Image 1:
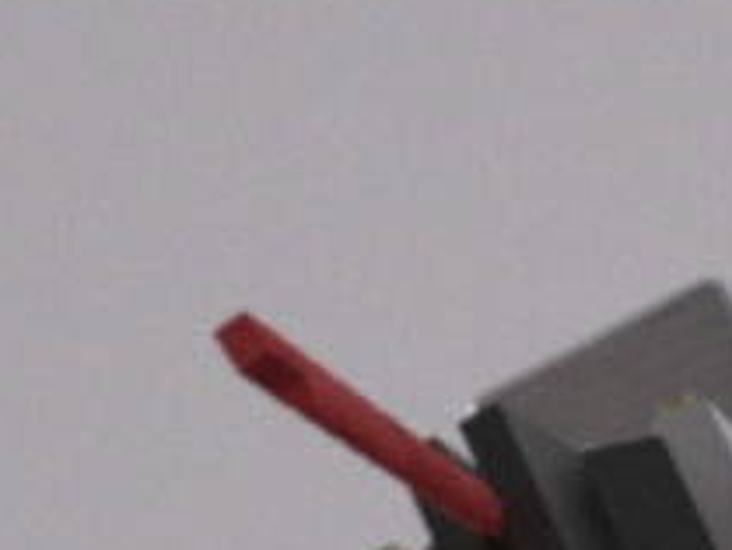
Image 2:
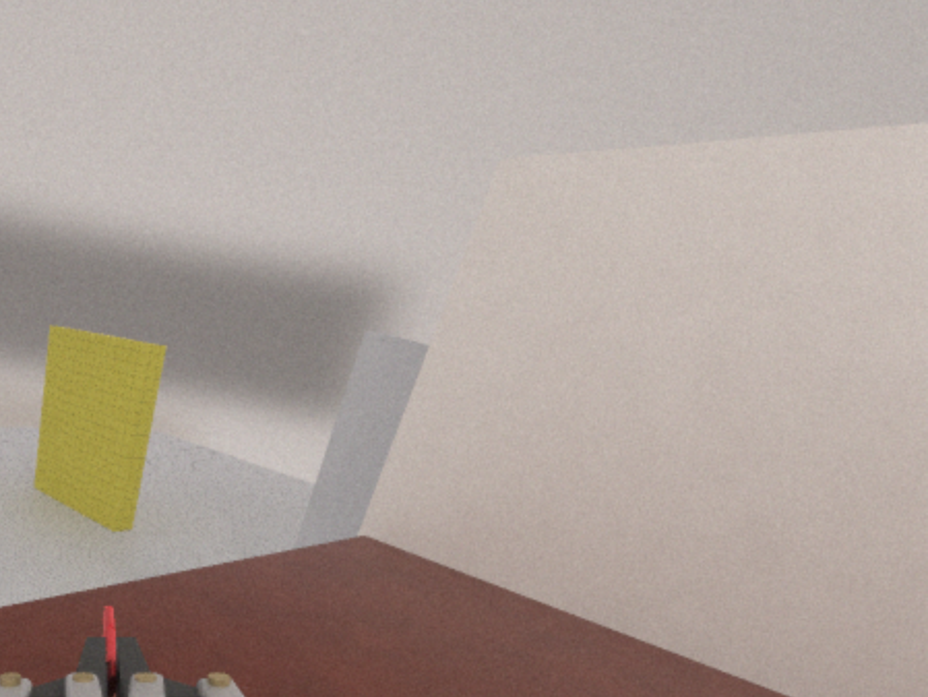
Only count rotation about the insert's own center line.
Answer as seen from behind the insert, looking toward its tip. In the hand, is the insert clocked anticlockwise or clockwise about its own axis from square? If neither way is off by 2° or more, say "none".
Clockwise

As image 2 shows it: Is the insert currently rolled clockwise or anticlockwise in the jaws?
Clockwise

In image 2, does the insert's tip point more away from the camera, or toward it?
Away
